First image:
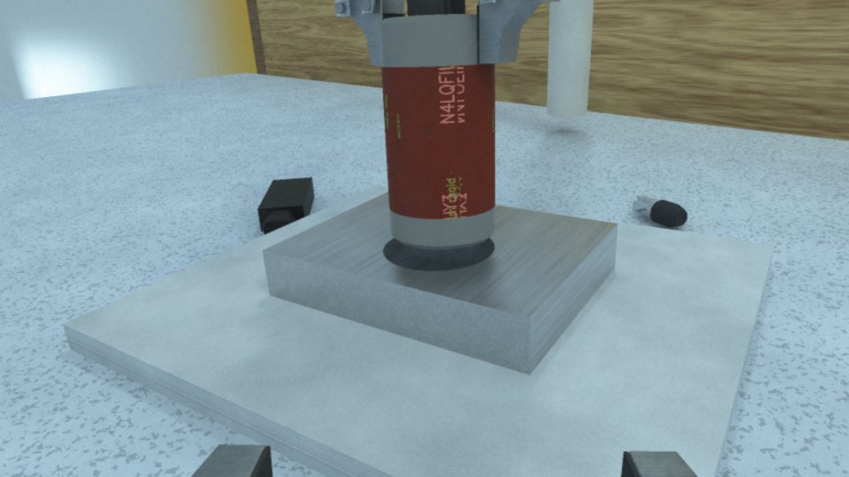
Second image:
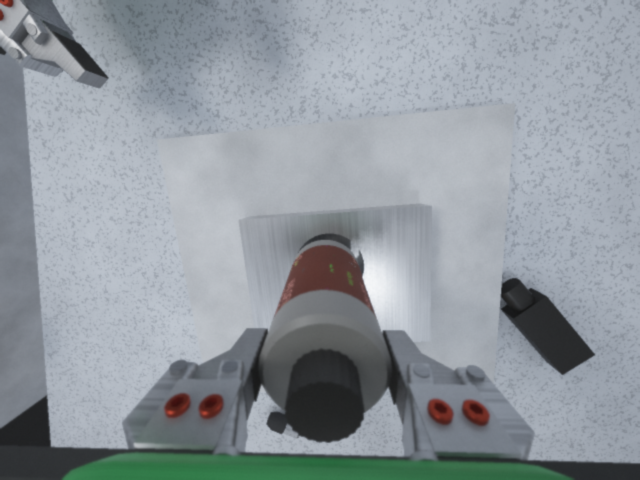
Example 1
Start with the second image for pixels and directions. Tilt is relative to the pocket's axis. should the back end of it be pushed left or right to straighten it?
left

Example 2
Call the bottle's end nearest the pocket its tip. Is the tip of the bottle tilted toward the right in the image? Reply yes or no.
no

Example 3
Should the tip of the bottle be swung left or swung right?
It should be swung right.

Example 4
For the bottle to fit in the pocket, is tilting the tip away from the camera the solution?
Yes

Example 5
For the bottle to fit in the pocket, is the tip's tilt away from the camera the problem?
No

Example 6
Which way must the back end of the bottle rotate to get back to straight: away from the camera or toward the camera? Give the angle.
Toward the camera, 4°

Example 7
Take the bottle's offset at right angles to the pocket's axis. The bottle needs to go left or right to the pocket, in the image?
Right

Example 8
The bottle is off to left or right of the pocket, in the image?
Left

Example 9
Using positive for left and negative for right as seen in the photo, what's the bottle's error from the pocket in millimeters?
+2.4 mm
